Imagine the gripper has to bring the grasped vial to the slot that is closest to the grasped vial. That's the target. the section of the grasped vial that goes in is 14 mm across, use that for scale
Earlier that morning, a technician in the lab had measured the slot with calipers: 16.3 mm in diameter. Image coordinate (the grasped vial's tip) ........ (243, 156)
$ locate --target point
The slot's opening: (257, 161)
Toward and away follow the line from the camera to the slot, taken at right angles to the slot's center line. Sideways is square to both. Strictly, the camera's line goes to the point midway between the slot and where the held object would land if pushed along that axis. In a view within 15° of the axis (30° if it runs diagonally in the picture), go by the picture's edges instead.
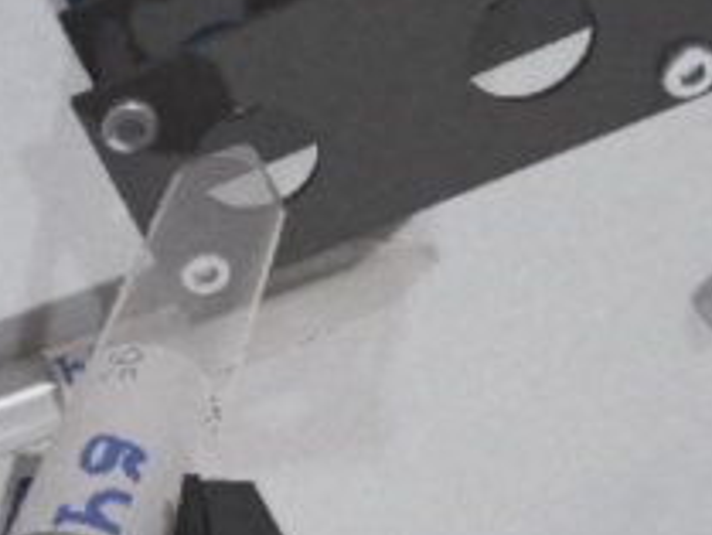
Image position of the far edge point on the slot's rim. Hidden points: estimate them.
(275, 210)
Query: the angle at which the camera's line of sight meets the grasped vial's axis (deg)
31
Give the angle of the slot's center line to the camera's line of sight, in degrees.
34
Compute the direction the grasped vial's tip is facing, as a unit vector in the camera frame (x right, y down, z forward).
[0.29, -0.51, 0.81]
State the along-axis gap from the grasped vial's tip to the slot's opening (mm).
2.3
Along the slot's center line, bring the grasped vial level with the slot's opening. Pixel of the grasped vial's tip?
(240, 147)
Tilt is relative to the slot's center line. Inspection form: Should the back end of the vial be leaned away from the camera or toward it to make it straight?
The back end should be leaned 9° away from the camera.
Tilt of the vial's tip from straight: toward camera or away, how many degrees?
Away, 9°
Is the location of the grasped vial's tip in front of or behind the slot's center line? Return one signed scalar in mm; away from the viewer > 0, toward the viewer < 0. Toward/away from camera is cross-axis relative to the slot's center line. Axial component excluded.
-3.0
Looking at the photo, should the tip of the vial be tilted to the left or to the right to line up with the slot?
To the left.
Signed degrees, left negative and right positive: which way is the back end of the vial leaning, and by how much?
-19°
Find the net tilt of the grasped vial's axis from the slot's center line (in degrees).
21
